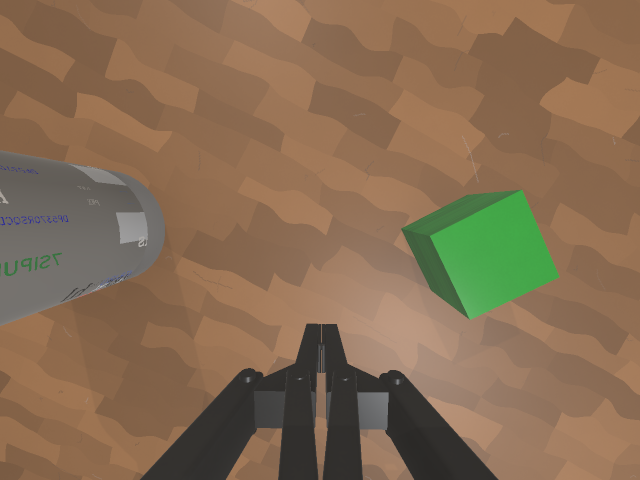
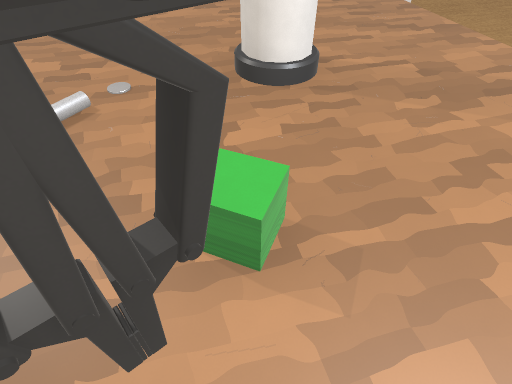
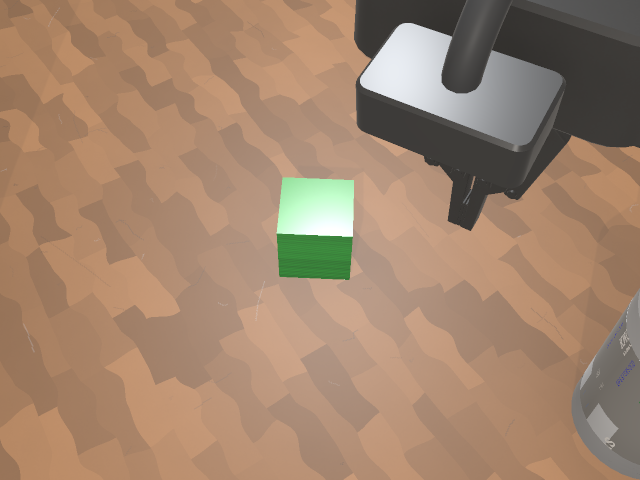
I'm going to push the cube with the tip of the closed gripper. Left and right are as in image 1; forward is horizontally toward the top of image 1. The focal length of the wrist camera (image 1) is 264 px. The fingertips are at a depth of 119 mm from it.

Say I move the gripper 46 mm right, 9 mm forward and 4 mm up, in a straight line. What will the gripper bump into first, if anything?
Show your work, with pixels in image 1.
Path of the gripper's tip: (321, 335) to (428, 321)
Height above the table: 34 mm to 38 mm
Nothing is in the way.
Answer: Nothing

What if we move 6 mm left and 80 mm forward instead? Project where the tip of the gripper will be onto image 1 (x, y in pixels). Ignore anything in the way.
(307, 153)
